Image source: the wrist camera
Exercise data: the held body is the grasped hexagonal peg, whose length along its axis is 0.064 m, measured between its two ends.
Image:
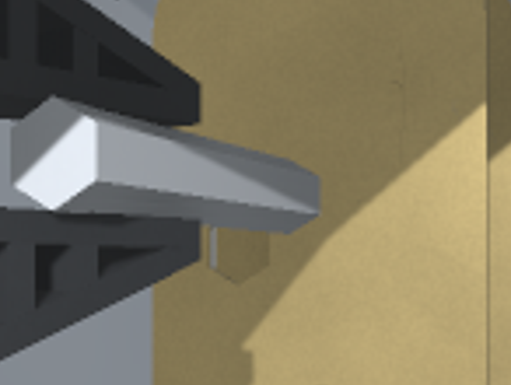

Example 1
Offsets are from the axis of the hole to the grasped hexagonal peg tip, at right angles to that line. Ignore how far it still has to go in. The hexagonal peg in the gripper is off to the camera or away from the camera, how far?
To the camera, 12 mm.
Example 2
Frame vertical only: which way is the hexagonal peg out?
Toward the top
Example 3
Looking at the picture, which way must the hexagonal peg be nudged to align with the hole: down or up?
Down
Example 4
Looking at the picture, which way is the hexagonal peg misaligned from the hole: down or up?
Up
